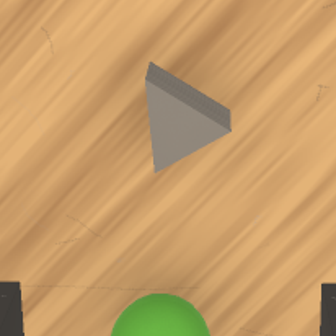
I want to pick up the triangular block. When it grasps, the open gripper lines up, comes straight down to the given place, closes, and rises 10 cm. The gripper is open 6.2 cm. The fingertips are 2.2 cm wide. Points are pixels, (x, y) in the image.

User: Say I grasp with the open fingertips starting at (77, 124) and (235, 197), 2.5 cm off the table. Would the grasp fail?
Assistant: Yes
